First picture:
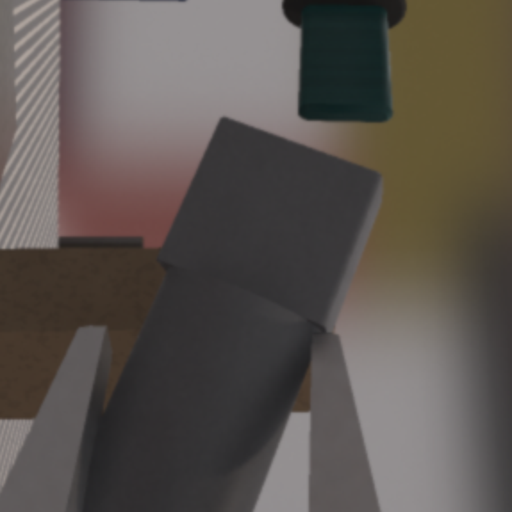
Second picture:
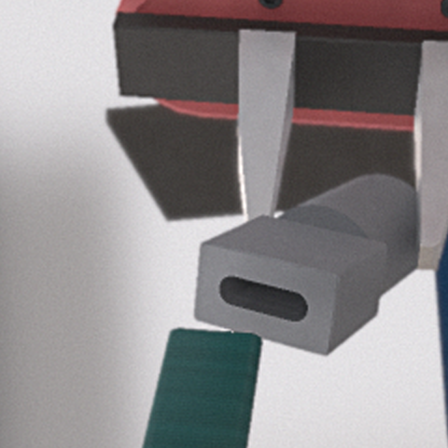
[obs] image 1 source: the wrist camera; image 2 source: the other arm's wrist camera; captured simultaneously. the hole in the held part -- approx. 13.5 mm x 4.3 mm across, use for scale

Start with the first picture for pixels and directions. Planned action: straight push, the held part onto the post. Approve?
No. Swing the held part's back end 21° to the right and 27° toward the viewer, pivoting on its leading end. Shift the held part 5 mm to the right. Then slide it straight on.
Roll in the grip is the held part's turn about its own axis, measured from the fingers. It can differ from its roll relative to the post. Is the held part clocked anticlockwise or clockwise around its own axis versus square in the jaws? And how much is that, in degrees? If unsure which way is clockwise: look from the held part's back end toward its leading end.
3° anticlockwise
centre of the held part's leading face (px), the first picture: (303, 158)
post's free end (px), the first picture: (345, 117)
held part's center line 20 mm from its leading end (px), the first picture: (241, 308)
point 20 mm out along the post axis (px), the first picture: (346, 237)
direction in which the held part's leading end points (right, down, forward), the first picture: [0.38, -0.85, 0.36]
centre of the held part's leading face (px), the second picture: (262, 298)
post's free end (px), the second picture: (216, 334)
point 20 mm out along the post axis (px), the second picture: (235, 234)
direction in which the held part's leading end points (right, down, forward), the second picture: [-0.43, 0.19, -0.88]
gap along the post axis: 7 mm
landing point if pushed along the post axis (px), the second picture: (256, 338)
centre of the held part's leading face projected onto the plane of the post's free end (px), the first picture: (304, 117)
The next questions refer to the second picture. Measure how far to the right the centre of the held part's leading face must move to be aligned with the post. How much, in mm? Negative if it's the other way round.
-5
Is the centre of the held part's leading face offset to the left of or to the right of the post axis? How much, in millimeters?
5 mm right
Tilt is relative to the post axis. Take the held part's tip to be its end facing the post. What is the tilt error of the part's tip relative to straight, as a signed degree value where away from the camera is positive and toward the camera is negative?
-24°
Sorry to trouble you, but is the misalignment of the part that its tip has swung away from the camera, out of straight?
No
